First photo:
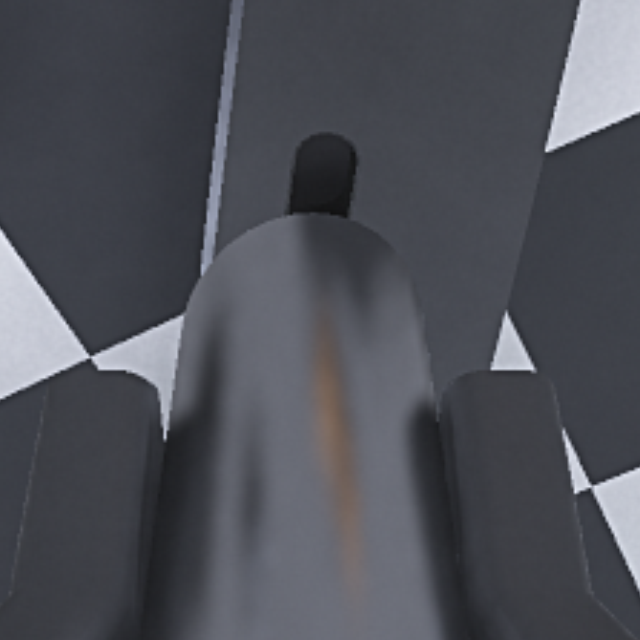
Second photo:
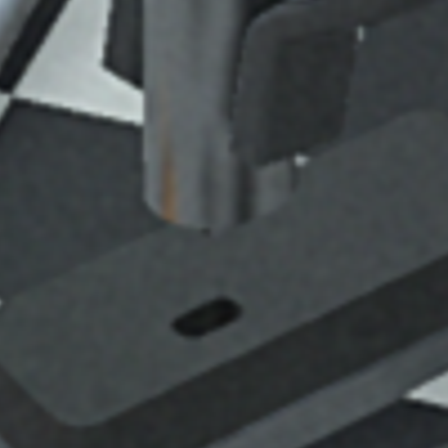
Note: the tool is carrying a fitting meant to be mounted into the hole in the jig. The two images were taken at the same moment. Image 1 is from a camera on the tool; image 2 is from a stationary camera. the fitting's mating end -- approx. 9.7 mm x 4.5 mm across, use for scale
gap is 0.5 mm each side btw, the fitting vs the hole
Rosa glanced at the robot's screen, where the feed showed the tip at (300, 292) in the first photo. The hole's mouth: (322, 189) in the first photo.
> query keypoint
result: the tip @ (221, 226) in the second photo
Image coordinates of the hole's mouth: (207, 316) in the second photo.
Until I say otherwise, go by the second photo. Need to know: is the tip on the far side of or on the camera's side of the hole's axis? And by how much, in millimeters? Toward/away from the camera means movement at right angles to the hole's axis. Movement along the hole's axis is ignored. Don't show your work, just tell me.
1 mm to the camera's side
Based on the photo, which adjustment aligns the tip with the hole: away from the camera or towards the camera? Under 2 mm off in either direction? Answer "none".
none
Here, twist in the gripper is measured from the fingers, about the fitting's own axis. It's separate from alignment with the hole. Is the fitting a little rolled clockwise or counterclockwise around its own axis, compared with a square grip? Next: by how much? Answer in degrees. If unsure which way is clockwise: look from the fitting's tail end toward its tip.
13° clockwise
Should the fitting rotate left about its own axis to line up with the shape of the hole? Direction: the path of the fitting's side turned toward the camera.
No
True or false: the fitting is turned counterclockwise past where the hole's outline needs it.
False
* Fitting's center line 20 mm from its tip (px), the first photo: (300, 446)
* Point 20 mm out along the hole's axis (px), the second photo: (208, 204)
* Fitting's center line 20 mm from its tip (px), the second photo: (222, 110)
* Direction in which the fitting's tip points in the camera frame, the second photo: [-0.02, 0.82, 0.58]
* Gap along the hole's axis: 17 mm
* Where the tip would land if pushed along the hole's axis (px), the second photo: (221, 320)
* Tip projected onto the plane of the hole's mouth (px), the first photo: (300, 196)
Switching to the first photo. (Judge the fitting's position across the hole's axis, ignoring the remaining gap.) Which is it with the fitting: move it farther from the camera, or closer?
Move it closer to the camera, 1 mm.
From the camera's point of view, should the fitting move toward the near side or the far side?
Toward the near side.
